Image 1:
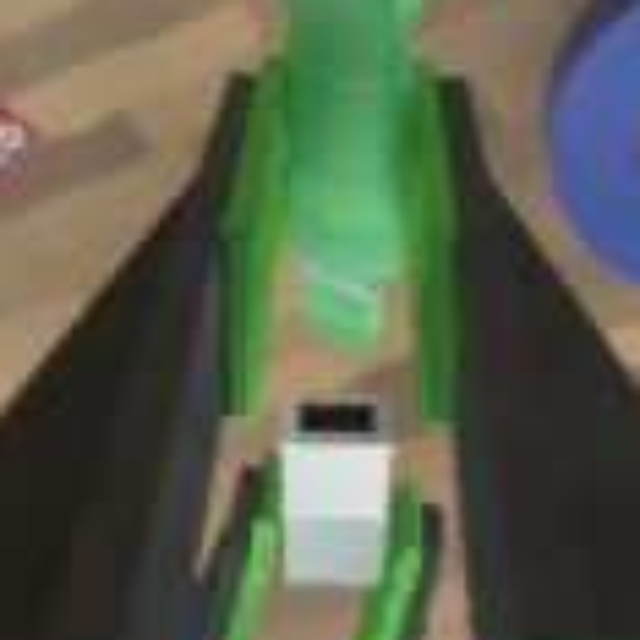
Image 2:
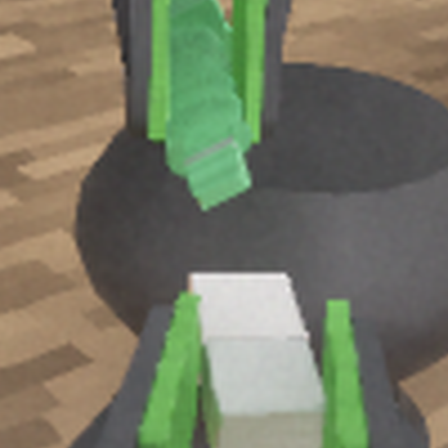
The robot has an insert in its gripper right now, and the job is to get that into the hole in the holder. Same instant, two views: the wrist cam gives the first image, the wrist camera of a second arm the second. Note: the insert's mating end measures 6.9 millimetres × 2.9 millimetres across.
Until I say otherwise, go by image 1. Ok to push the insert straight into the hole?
No. Twist the insert 31° counterclockwise, as seen from its tail end. Shift the insert 4.1 mm farther from the camera. Then slide it straight in.
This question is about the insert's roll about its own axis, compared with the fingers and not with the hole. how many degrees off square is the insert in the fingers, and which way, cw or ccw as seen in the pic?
31° cw
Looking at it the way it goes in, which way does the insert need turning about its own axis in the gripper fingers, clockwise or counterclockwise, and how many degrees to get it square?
31° counterclockwise
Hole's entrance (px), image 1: [335, 418]
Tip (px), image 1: [342, 332]
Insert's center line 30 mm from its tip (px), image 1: [347, 79]
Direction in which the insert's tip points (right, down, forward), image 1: [-0.01, 0.79, 0.62]
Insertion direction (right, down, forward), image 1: [-0.01, 0.79, 0.62]
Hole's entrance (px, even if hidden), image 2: [235, 298]
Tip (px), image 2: [222, 191]
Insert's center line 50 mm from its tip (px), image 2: [177, 27]
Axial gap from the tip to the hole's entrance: 17.1 mm
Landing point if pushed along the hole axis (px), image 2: [243, 269]
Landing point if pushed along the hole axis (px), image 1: [340, 449]
